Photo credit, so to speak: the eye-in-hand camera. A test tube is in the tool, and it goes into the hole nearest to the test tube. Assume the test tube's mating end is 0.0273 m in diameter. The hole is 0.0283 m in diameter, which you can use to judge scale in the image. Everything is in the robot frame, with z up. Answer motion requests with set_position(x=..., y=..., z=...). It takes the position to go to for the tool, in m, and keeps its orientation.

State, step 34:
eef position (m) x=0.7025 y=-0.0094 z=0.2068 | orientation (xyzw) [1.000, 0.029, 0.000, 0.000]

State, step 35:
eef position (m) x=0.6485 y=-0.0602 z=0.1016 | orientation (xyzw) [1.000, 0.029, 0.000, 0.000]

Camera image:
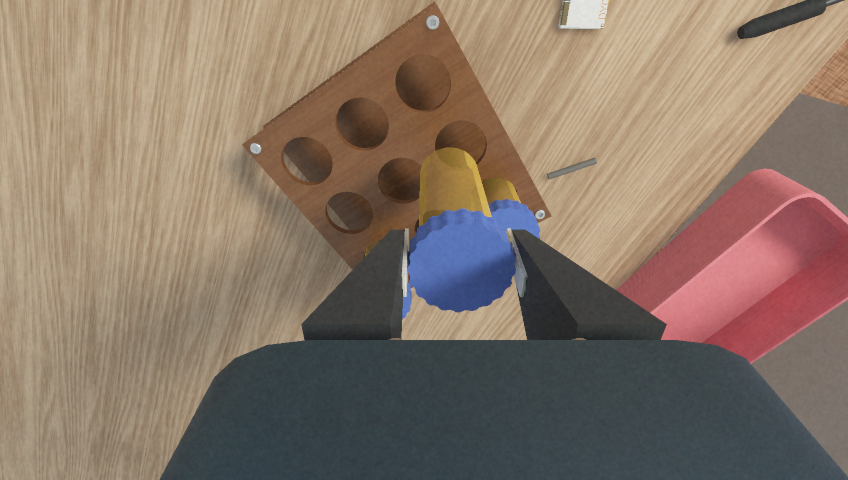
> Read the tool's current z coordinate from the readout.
0.1016

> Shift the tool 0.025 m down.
set_position(x=0.6485, y=-0.0602, z=0.0766)
